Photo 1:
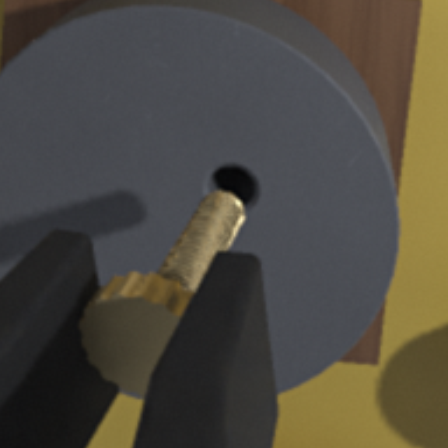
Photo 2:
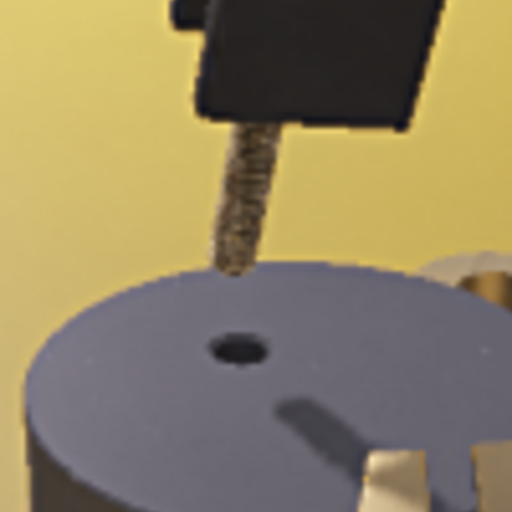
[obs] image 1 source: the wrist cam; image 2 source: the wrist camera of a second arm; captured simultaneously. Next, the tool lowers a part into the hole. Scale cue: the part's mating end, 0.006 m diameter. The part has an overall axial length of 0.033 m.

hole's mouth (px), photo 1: [231, 188]
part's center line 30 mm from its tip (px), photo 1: [151, 333]

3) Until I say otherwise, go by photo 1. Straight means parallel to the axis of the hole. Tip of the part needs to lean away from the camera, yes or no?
Yes

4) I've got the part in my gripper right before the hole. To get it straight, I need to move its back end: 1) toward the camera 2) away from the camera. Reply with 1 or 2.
1

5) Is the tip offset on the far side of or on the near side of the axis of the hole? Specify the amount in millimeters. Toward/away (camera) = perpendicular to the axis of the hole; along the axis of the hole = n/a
near side, 1.3 mm
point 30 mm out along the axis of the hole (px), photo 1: [209, 275]
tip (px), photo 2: [230, 262]
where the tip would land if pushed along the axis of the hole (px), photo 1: [230, 180]
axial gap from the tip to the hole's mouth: 11.6 mm

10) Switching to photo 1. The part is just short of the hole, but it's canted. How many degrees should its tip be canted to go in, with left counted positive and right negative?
+8°
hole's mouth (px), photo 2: [241, 348]
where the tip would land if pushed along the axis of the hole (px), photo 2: [230, 349]
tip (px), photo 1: [222, 209]
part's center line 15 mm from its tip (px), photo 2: [251, 154]

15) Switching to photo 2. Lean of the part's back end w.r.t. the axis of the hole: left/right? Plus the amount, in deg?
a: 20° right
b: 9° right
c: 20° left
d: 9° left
b

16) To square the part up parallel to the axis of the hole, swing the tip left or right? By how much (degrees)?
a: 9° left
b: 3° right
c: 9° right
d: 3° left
c

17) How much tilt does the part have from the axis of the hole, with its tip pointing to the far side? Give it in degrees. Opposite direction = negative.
9

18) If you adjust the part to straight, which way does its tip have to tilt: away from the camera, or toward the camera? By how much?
Toward the camera, 9 degrees

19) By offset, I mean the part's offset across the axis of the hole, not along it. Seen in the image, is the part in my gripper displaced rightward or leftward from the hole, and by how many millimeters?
Leftward, 1.3 mm

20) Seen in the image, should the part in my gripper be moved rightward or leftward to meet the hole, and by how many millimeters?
Rightward, 1.3 mm
